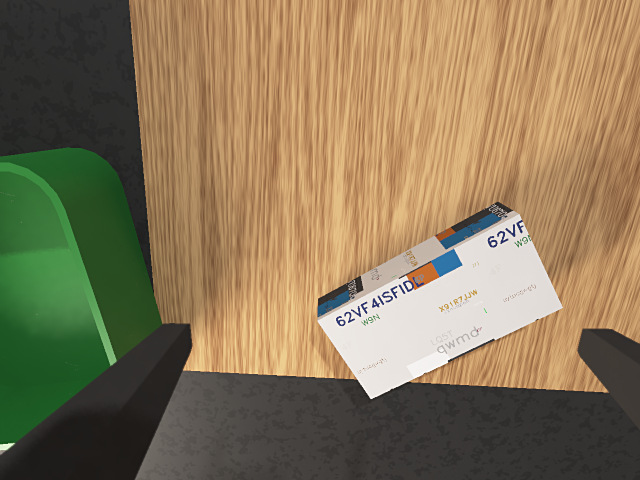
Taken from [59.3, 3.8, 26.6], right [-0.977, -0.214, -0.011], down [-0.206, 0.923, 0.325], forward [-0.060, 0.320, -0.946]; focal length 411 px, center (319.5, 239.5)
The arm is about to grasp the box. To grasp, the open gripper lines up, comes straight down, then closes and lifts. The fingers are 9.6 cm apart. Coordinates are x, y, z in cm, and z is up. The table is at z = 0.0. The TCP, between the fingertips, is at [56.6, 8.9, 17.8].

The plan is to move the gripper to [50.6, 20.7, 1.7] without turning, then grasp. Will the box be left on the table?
Yes.
